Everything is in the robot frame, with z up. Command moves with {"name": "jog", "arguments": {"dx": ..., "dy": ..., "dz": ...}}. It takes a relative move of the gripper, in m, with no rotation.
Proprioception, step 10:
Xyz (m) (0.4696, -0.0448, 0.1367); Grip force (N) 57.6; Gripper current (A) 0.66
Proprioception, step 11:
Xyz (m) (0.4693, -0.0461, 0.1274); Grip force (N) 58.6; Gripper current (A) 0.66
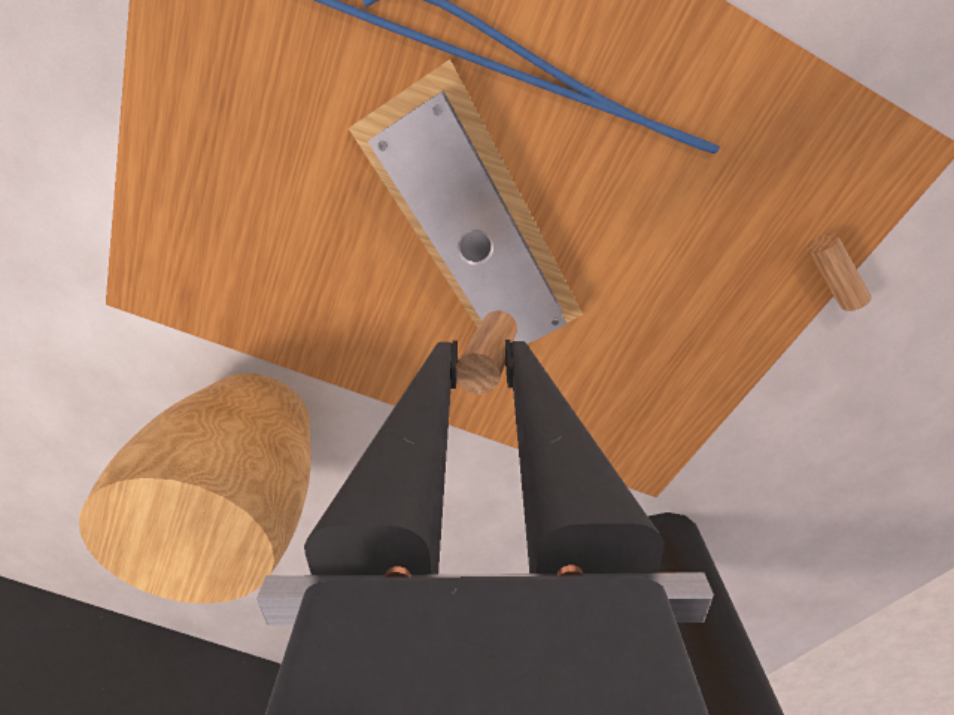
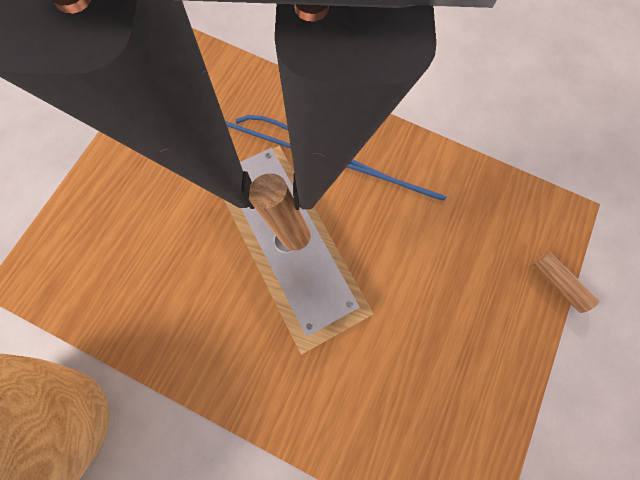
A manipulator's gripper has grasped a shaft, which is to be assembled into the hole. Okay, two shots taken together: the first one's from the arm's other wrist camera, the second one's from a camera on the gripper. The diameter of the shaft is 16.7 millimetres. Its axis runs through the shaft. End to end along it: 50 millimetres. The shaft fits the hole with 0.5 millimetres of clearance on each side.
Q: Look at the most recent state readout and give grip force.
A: 58.6 N

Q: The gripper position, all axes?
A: (0.4693, -0.0461, 0.1274)

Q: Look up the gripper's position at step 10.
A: (0.4696, -0.0448, 0.1367)
